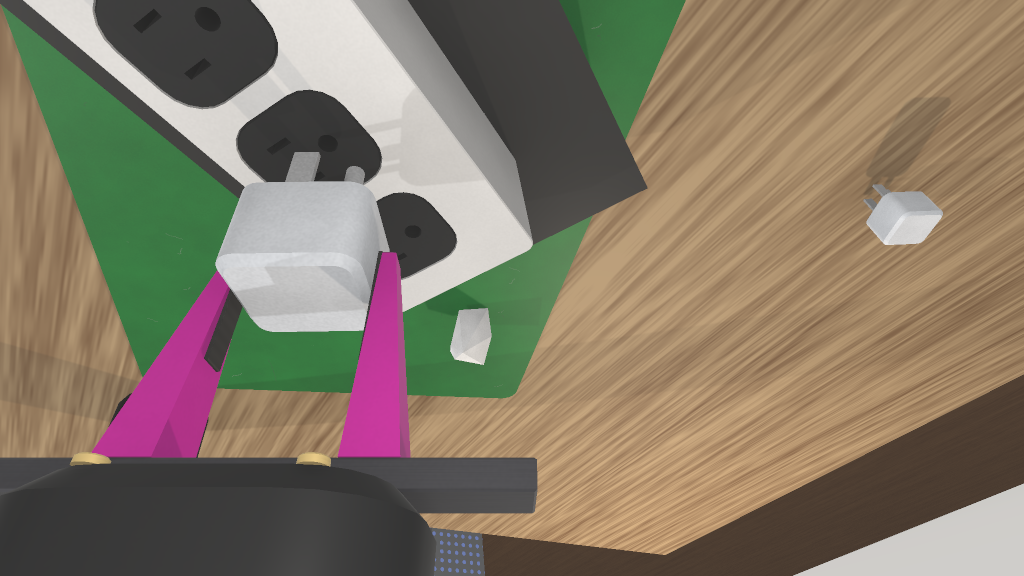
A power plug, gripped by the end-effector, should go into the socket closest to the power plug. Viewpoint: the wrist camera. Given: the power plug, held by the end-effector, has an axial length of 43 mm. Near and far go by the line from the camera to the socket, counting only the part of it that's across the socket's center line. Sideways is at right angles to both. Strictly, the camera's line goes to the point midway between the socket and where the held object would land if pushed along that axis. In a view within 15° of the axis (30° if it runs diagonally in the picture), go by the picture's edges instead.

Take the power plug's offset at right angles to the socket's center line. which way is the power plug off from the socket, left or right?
right
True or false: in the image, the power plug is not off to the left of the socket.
True
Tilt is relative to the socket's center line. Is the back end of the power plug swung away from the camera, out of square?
Yes
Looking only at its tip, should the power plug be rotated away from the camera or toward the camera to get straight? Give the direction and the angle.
Away from the camera, 9°
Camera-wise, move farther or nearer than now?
Nearer
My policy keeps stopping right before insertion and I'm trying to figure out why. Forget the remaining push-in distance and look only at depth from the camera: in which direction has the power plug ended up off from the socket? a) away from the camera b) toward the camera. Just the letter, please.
a
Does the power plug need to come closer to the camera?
Yes.
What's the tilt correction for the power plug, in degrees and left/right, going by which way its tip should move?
2° left
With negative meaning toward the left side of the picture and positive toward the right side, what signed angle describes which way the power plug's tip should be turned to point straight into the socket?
-2°
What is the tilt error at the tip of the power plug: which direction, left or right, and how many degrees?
Right, 2°
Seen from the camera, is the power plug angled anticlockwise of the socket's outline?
No
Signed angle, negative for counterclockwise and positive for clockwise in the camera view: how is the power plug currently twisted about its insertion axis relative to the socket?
29°
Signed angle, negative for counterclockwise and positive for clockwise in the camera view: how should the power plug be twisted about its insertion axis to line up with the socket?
-29°
